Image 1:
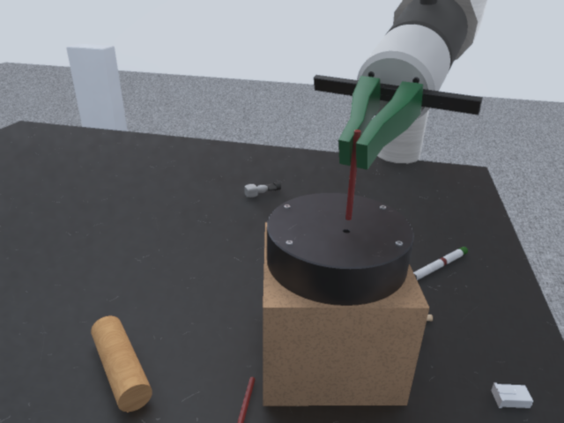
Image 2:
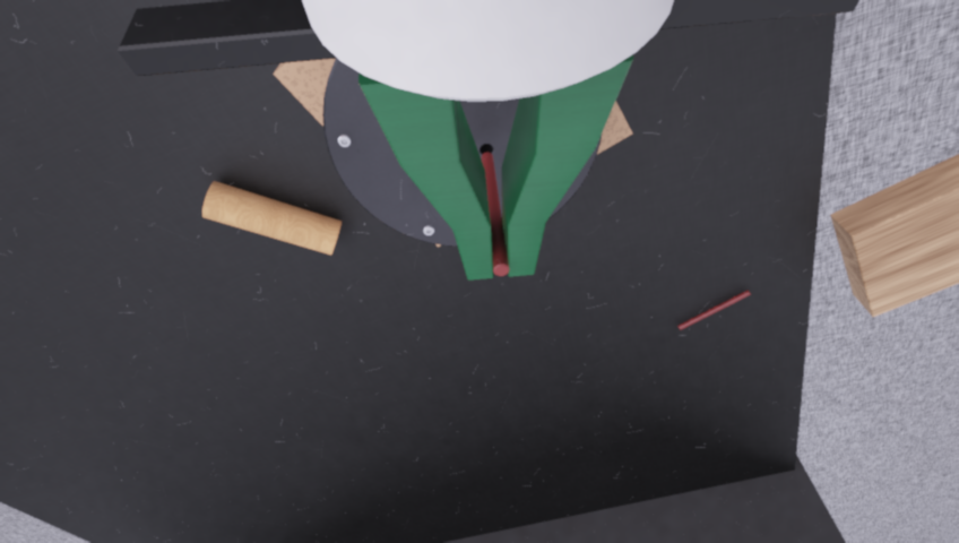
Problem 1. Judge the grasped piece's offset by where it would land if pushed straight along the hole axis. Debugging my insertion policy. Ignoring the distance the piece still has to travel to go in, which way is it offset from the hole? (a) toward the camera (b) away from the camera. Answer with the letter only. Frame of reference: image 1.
b
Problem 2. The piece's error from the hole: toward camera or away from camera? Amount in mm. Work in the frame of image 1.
Away from camera, 1.8 mm.
